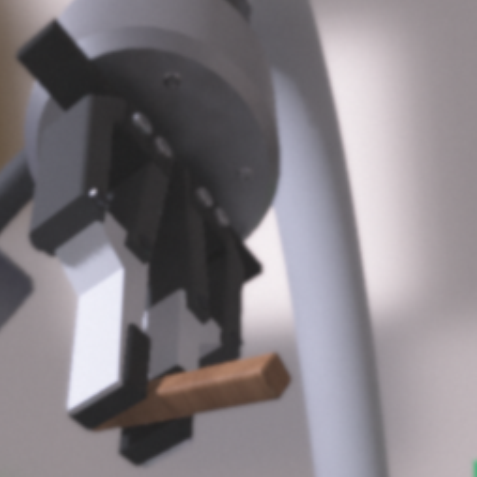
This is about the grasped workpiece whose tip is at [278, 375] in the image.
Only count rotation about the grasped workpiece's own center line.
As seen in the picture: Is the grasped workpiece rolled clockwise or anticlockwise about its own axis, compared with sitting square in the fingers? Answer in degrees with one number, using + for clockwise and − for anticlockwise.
18.1

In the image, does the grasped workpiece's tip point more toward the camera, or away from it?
Toward
